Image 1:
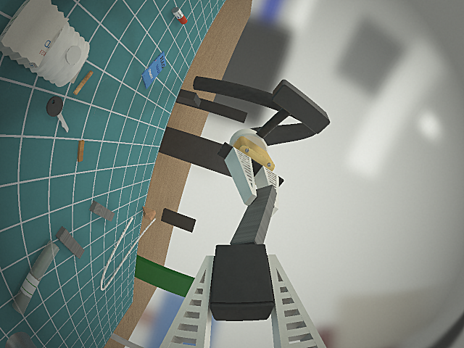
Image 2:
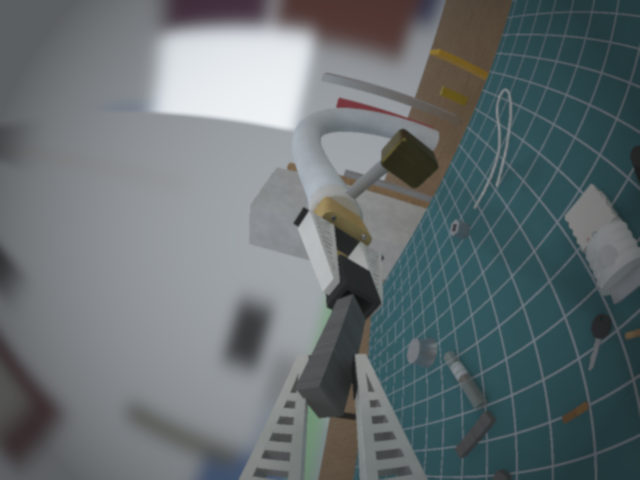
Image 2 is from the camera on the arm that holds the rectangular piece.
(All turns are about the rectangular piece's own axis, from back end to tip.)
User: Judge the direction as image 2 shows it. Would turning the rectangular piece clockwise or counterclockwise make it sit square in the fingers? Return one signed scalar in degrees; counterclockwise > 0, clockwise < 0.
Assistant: -27
